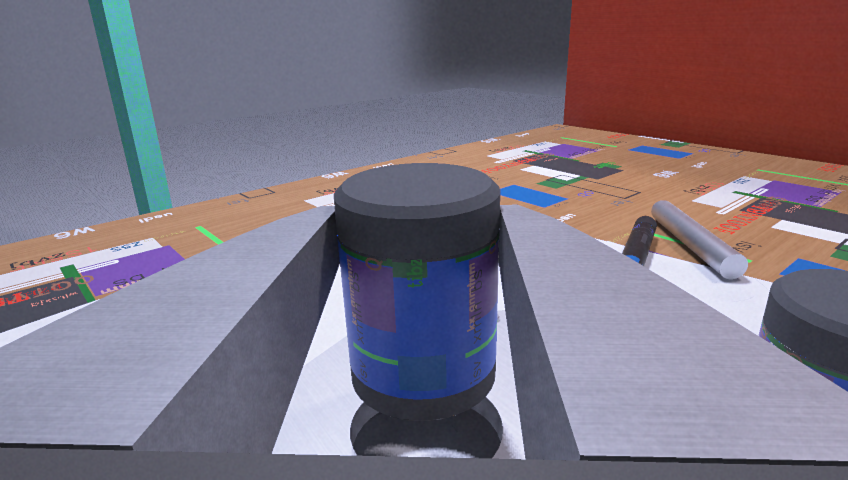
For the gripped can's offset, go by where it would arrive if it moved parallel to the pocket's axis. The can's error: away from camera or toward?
Away from the camera.
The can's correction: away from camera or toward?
Toward the camera.
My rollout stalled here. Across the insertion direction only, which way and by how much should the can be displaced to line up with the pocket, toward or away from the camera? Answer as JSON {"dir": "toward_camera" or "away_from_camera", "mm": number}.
{"dir": "toward_camera", "mm": 5}
